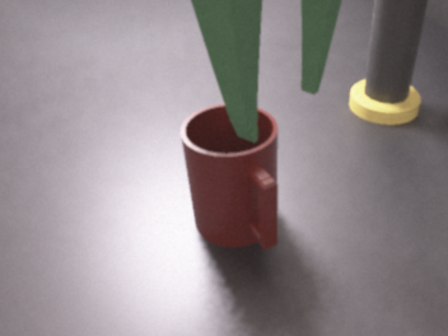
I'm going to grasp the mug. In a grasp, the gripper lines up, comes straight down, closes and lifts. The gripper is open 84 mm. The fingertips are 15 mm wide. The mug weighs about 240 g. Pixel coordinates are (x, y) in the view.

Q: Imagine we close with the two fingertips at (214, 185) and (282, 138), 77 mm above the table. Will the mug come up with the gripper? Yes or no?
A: Yes
